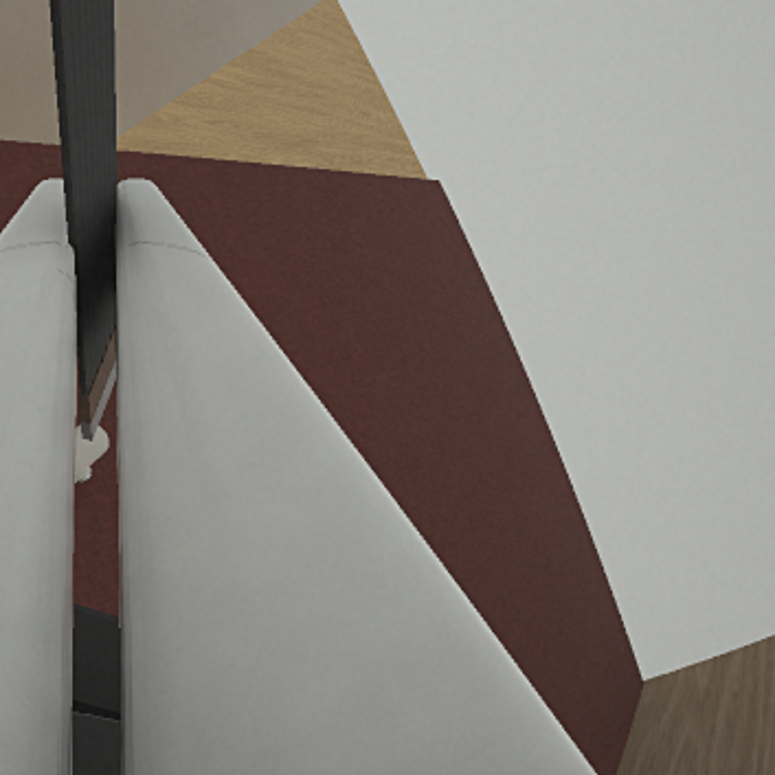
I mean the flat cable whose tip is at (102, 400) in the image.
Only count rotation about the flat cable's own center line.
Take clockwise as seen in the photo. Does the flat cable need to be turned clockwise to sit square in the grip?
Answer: no

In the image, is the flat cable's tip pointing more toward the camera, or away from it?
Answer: away

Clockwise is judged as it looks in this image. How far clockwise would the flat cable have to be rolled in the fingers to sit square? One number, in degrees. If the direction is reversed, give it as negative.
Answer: -19
